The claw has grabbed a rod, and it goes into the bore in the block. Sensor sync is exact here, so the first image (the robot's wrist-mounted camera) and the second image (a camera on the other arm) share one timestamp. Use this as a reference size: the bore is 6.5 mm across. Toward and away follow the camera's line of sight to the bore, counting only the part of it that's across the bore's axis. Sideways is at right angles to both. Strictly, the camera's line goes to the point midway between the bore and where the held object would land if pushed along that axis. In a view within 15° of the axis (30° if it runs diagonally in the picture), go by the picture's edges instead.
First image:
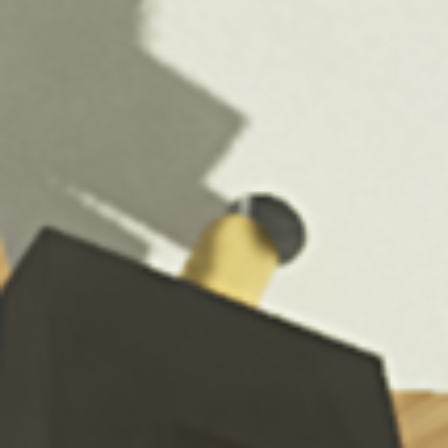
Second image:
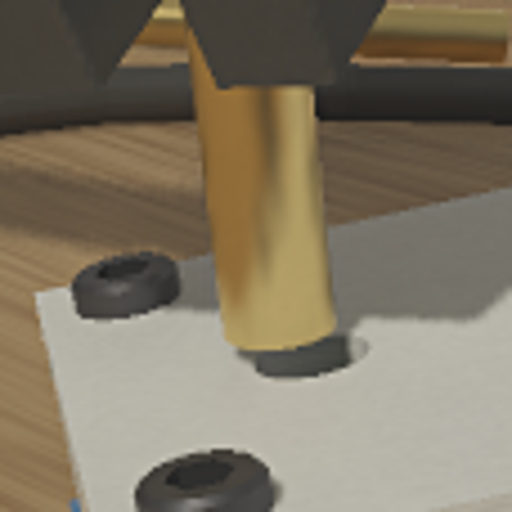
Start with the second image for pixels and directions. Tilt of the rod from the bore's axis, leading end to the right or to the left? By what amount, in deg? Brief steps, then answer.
Leading end at [279, 328]
10 mm back along its center line: [259, 153]
If it were straight, that would be at [249, 153]
The difference has a component of 9.6 px to the right
At about 18.79 px/mm, that's 9.6 / 18.79 = 0.5 mm
Its tail end leans asin(0.5 / 10) = 3° that way, so its leading end points to the left
Answer: 3° left
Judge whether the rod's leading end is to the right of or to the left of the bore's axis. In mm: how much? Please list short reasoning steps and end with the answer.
Leading end at [279, 328], bore at [311, 356]
Gap along the axis ≈ 1.3 mm
Pushed straight in, it lands at [283, 350]
Its miss has a component of 26.7 px to the left
Scale that way ≈ 18.18 px/mm
Offset = 26.7 / 18.18 = 1.5 mm
Answer: 1.5 mm left
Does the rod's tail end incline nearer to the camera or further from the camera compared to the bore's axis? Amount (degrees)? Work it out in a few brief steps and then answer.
Leading end at [279, 328]
10 mm back along its center line: [259, 153]
If it were straight, that would be at [249, 153]
The difference has a component of 1.6 px nearer to the camera
At about 5.02 px/mm, that's 1.6 / 5.02 = 0.3 mm
Its tail end leans asin(0.3 / 10) = 2° that way, so its leading end points further from the camera
Answer: 2° nearer
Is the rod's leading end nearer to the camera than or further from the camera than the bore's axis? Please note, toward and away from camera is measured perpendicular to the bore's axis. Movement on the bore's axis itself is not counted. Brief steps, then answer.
The second image: leading end at [279, 328], bore at [311, 356]
The first image: leading end at [237, 253], bore at [265, 230]
Let g be the gap along the axis, d the offset away from the second image's camera, and s the offset to the right in the second image
s ≈ -1.5 mm
In the second image it looks 1.8 mm out along the axis: 0.94 g + 0.34 d = 1.8
In the first image it looks -1.0 mm across the axis (right is positive): -0.9 d - 0.43 s = -1.0
Solving: g = 1.3 mm, d = 1.8 mm
Answer: Further
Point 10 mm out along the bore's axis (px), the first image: [225, 303]
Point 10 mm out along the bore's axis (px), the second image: [282, 180]
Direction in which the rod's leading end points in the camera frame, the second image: [0.15, 0.86, 0.48]
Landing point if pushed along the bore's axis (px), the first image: [242, 244]
